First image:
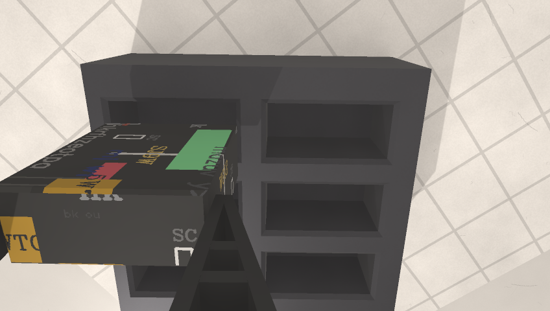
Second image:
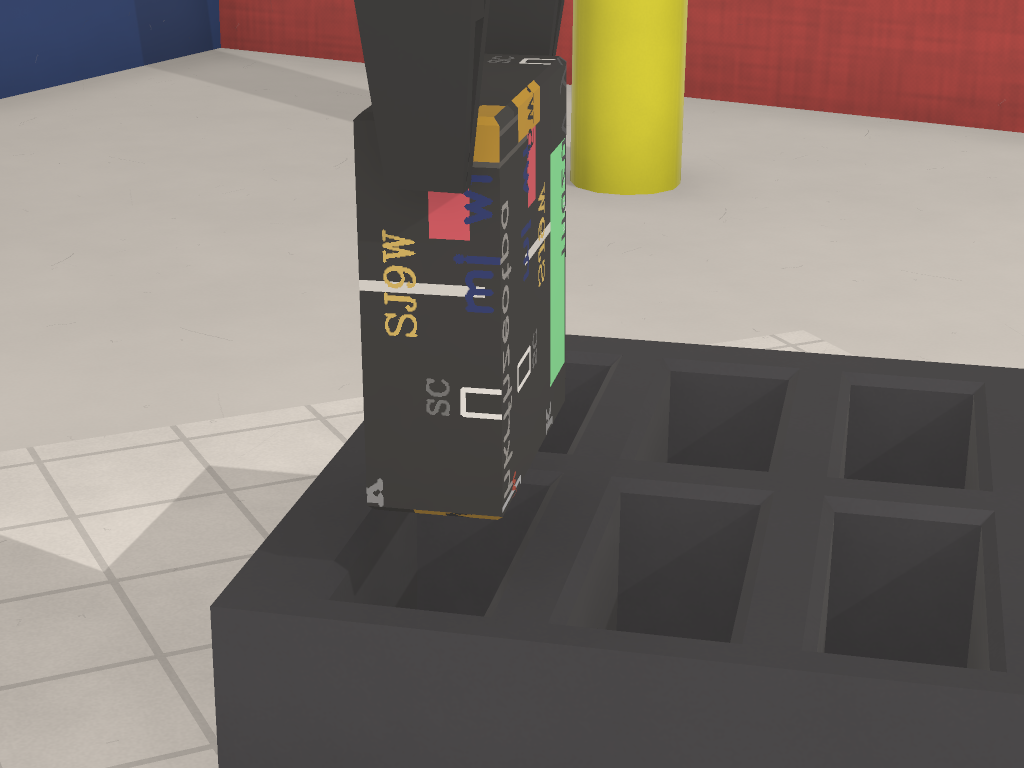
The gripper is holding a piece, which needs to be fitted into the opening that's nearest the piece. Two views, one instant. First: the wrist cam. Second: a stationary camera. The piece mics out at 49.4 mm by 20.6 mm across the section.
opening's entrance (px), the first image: [173, 131]
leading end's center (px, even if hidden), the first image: [174, 148]
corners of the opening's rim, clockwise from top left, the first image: [105, 101], [235, 103], [236, 158], [113, 157]
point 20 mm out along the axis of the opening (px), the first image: [158, 146]
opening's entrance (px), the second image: [445, 529]
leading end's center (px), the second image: [473, 454]
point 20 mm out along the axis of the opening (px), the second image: [445, 413]
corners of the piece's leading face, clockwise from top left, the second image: [452, 399], [558, 407], [497, 519], [375, 509]
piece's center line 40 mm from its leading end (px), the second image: [469, 212]
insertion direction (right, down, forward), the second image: [-0.01, 0.94, 0.34]
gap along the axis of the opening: 1.20 cm
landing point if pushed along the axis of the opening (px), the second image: [473, 523]
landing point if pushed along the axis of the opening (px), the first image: [182, 139]

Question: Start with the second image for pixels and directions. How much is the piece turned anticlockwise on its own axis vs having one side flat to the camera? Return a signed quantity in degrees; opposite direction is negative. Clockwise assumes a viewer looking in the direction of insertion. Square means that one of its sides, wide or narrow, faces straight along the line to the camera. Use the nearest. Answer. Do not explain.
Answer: -14

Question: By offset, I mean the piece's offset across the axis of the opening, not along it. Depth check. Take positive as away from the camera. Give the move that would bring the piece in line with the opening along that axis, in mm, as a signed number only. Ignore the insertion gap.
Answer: -2.5

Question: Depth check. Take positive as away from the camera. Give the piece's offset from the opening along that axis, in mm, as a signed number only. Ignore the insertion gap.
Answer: +2.5

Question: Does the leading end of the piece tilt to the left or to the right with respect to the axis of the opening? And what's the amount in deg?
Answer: right, 1 degree

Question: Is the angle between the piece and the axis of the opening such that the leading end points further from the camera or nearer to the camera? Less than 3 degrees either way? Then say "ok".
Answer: ok
